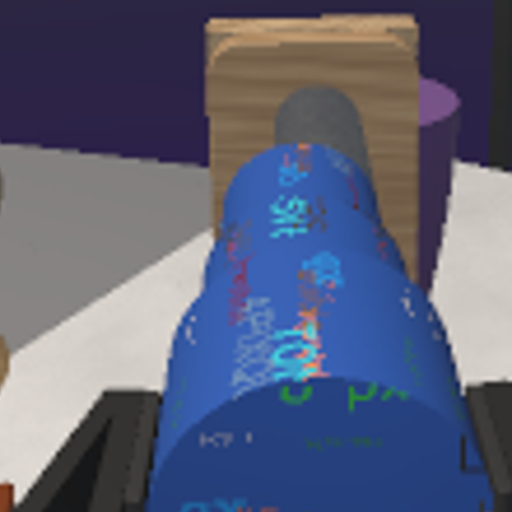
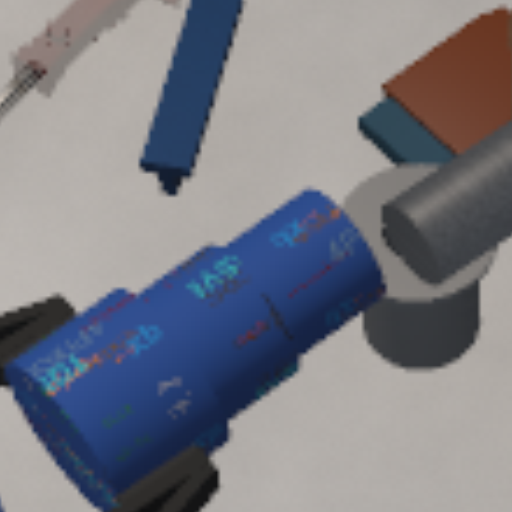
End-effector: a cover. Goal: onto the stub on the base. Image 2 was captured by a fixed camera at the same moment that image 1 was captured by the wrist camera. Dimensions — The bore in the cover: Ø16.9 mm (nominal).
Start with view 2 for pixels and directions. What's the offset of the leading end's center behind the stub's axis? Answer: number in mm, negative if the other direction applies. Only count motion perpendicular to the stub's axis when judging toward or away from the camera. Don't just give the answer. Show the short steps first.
View 2: leading end at (344, 242), stub at (410, 245)
View 1: leading end at (300, 213), stub at (326, 216)
Let g be the gap along the axis, d the offset away from view 2's camera, and s the offset downward in view 2
s ≈ -6.5 mm
In view 2 it looks 8.9 mm out along the axis: 0.95 g + 0.32 d = 8.9
In view 1 it looks -0.9 mm out along the axis: 0.44 g + 0.75 d + 0.5 s = -0.9
Solving: g = 10.4 mm, d = -2.9 mm
Final answer: -2.9
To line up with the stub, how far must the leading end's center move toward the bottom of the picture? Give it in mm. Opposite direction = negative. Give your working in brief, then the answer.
Leading end at (344, 242), stub at (410, 245)
Gap along the axis ≈ 10.4 mm
Pushed straight on, it lands at (394, 210)
Its miss has a component of 38.6 px toward the top of the picture
Scale that way ≈ 5.98 px/mm
Offset = 38.6 / 5.98 = 6.5 mm
Final answer: 6.5
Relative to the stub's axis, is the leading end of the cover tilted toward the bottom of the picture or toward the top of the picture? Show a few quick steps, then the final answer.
Leading end at (344, 242)
50 mm back along its center line: (103, 414)
If it were straight, that would be at (100, 406)
The difference has a component of 8.7 px toward the bottom of the picture
At about 6.2 px/mm, that's 8.7 / 6.2 = 1.4 mm
Its rear end leans asin(1.4 / 50) = 2° that way, so its leading end points toward the top of the picture
Final answer: Up
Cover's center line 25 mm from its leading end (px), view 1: (306, 313)
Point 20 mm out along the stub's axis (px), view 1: (333, 283)
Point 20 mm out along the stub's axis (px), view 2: (316, 308)
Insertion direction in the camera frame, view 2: [0.76, -0.54, 0.35]
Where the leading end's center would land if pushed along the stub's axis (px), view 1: (298, 182)
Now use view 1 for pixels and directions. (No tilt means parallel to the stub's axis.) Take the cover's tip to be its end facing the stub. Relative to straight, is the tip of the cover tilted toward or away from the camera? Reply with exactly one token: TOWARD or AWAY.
TOWARD
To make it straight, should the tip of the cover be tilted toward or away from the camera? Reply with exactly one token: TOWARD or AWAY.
AWAY
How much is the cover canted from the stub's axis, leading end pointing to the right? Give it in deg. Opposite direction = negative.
-1
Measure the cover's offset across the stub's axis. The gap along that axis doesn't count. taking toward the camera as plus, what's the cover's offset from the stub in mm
+6.0 mm
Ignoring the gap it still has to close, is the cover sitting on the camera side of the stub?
Yes
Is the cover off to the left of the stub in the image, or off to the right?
It's off to the left.
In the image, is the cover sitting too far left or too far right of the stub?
Left
